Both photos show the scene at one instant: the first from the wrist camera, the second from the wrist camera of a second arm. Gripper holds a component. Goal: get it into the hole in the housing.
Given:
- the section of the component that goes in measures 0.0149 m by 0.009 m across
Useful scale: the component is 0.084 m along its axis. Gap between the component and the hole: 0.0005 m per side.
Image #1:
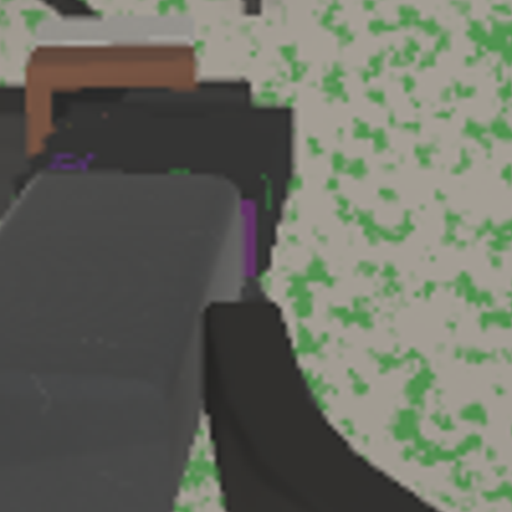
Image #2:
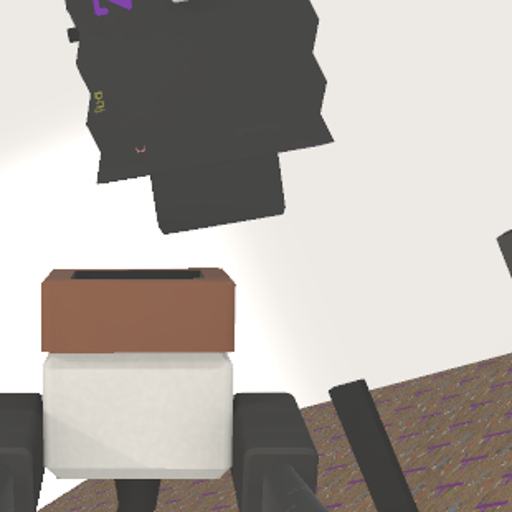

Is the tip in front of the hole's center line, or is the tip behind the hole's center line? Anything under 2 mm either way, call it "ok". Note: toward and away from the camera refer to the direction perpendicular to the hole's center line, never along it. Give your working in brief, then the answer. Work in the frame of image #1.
Image #1: tip at (189, 122), hole at (112, 123)
Image #2: tip at (220, 223), hole at (137, 274)
Let g be the gap along the axis, d the offset away from image #1's camera, and s the offset to the right in image #1
s ≈ 9.9 mm
In image #1 it looks -1.1 mm out along the axis: 0.34 g + 0.94 d - 0.06 s = -1.1
In image #2 it looks 6.1 mm out along the axis: 0.99 g - 0.1 d - 0.01 s = 6.1
Solving: g = 6.0 mm, d = -2.7 mm
Answer: in front

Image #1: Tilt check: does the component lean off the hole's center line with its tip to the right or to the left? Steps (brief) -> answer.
Tip at (189, 122)
50 mm back along its center line: (111, 280)
If it were straight, that would be at (194, 293)
The difference has a component of 83.6 px to the left
At about 10.15 px/mm, that's 83.6 / 10.15 = 8.2 mm
Its tail end leans asin(8.2 / 50) = 9° that way, so its tip points to the right
Answer: right

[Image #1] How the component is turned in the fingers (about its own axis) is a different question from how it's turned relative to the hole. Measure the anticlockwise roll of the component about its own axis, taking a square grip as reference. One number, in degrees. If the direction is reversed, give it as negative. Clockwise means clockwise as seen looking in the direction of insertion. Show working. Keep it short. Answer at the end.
Across its tip, its midline runs from (134, 121) to (244, 123)
Square in the fingers, that would run from (134, 119) to (244, 125)
So it's rolled about 2° anticlockwise
Answer: 2
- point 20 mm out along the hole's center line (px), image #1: (106, 179)
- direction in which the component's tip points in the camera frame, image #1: [0.24, -0.22, 0.95]
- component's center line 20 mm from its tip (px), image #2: (195, 54)
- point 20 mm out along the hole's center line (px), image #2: (137, 103)
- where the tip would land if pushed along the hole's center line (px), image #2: (219, 272)
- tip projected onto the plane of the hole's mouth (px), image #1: (188, 107)

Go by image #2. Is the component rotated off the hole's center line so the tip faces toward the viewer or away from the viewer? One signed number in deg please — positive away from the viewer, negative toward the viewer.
-1

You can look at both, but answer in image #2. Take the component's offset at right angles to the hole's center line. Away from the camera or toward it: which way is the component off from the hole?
away
